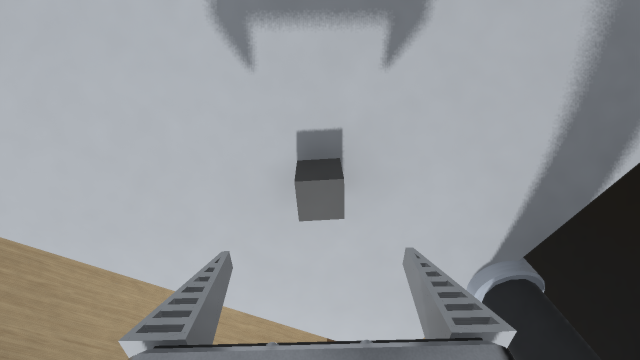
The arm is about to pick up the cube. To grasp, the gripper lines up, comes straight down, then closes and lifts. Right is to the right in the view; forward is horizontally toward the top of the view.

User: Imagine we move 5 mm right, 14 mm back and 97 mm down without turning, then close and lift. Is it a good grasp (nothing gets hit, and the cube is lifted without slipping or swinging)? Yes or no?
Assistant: Yes

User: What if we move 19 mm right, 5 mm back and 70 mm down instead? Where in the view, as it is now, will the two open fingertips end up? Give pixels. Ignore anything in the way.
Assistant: [277, 200] and [400, 197]

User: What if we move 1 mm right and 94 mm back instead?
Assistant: [252, 349] and [386, 346]
